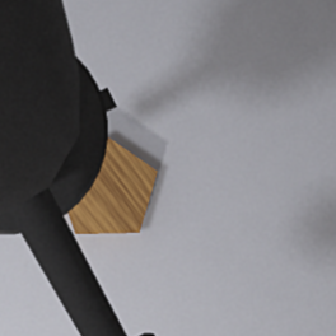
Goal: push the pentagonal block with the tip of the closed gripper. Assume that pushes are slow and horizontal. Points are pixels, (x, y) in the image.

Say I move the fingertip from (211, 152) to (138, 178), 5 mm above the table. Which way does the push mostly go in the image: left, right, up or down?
left

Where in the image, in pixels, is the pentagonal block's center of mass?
(106, 189)

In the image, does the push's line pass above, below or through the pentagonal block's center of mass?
Through it

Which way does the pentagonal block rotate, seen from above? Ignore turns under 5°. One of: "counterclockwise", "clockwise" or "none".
none
